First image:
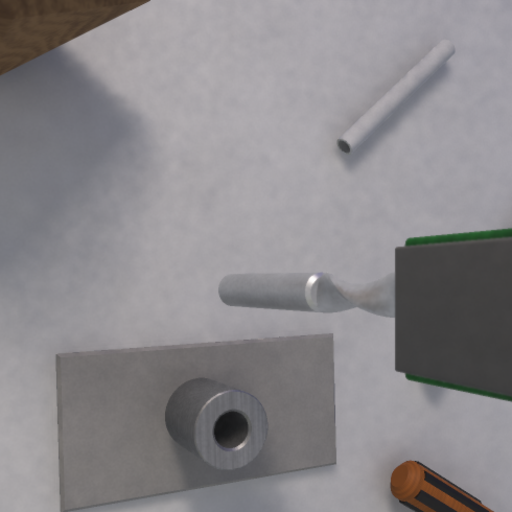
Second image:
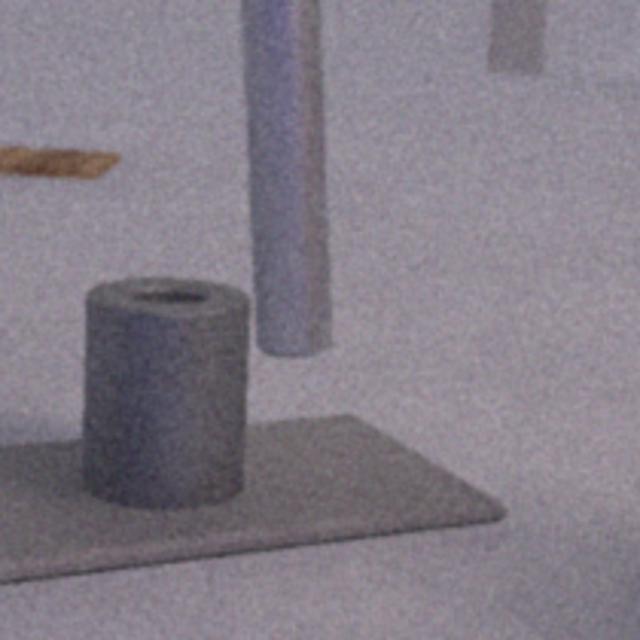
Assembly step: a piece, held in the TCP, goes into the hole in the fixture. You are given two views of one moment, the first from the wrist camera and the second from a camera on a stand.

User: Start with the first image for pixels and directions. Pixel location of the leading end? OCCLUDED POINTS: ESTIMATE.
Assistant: (231, 289)

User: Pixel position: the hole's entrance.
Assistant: (232, 430)

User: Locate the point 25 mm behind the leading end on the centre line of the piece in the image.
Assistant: (281, 291)

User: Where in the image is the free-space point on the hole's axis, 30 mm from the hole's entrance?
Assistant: (282, 455)

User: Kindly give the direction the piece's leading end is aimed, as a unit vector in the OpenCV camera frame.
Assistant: [-0.53, 0.00, 0.85]

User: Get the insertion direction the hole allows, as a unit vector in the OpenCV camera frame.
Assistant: [-0.45, 0.00, 0.89]

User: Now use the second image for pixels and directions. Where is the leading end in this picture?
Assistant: (294, 349)

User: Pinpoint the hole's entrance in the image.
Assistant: (169, 294)

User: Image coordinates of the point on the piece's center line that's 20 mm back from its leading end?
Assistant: (287, 175)

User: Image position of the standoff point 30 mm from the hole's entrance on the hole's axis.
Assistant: (177, 66)

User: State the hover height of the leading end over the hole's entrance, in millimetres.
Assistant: 2

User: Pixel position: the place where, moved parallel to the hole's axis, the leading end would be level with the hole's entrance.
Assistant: (293, 366)

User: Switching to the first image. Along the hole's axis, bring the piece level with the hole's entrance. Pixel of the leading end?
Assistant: (228, 289)

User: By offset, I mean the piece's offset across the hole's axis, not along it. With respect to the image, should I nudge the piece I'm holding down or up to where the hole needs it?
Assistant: down

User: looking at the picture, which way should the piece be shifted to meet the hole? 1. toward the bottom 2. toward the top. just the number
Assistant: 1

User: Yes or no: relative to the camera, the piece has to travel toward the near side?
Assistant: No

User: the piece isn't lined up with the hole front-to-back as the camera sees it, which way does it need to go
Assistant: back, away from the camera

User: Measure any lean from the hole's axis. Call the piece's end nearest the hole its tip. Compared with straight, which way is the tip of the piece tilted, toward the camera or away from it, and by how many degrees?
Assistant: Toward the camera, 5°

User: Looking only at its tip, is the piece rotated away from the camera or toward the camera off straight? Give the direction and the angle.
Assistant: Toward the camera, 5°

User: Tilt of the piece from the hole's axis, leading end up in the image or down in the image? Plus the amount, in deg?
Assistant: 1° down
